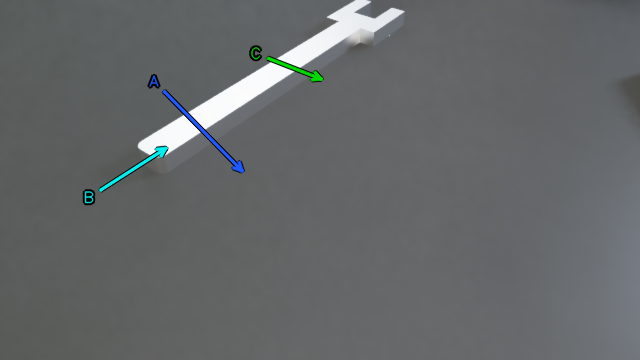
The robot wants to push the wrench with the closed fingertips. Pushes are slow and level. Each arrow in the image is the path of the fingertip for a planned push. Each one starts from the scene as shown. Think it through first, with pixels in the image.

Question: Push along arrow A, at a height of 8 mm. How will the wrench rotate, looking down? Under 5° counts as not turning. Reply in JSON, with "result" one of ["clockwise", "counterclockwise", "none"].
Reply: Center of mass: (298, 64)
Path: (164, 91) to (242, 170)
Looking along the push, its line passes 97 mm right of the center of mass.
Pushing on the right turns it counterclockwise.
Answer: {"result": "counterclockwise"}

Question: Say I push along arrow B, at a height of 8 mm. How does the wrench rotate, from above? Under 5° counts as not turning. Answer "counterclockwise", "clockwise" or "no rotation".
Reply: Center of mass: (298, 64)
Path: (100, 190) to (165, 148)
The line of the push goes through the center of mass.
That leaves almost no lever to turn it.
Answer: no rotation
